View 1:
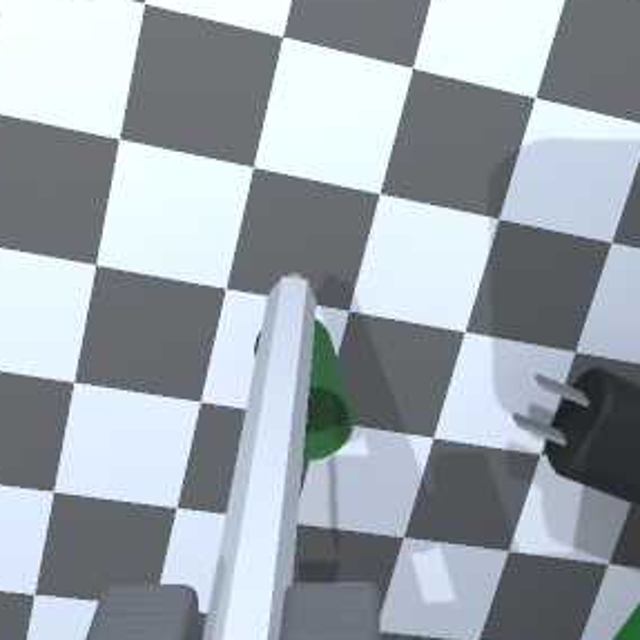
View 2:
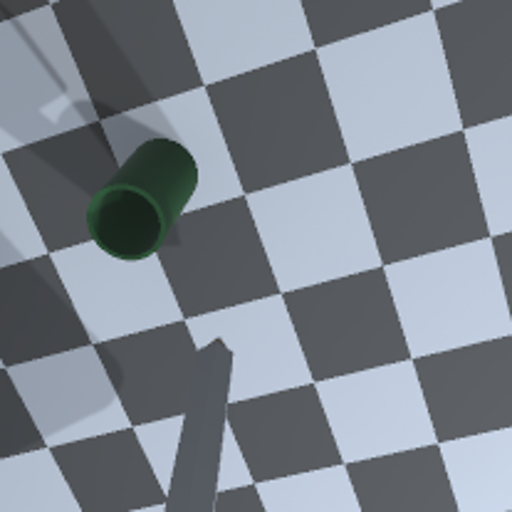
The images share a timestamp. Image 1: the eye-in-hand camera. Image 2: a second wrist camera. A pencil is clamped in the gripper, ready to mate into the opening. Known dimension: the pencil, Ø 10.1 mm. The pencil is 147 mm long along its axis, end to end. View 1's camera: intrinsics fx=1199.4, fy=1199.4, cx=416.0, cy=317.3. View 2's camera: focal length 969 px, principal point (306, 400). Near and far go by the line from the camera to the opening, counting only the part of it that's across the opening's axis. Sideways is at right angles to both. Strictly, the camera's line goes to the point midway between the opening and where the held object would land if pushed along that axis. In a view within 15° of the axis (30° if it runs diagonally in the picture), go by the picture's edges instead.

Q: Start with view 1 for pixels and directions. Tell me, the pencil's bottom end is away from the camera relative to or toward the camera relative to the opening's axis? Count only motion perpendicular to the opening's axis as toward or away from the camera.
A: toward
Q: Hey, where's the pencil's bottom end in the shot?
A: (295, 273)
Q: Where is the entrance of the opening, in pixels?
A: (311, 421)
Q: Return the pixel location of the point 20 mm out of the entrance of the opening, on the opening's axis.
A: (321, 463)
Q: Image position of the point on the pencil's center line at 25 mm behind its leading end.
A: (289, 318)
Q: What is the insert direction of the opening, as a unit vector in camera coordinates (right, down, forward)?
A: [-0.19, -0.38, 0.91]
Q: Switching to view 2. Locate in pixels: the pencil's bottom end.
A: (218, 338)
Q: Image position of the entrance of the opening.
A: (126, 223)
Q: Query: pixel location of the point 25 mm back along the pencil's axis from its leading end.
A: (212, 376)
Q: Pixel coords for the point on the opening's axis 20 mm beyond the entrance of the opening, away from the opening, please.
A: (104, 252)
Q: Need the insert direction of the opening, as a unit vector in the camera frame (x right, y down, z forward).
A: [0.10, -0.50, 0.86]
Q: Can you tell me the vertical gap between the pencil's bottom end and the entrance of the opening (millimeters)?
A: 3.0
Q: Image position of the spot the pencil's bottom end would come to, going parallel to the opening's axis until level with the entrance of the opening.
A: (220, 333)
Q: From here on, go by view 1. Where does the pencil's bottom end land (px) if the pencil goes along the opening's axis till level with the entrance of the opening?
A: (294, 268)
